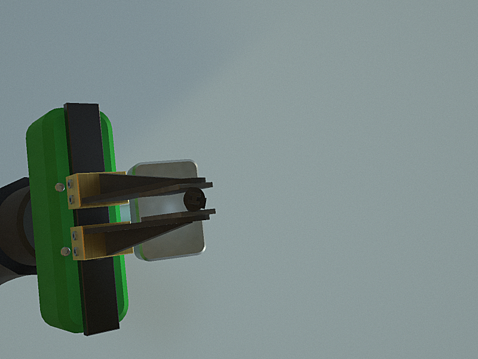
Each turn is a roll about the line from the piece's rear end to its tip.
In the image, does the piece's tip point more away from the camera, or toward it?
toward

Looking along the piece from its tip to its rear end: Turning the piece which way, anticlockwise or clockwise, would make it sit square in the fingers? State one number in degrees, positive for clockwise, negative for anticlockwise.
-16
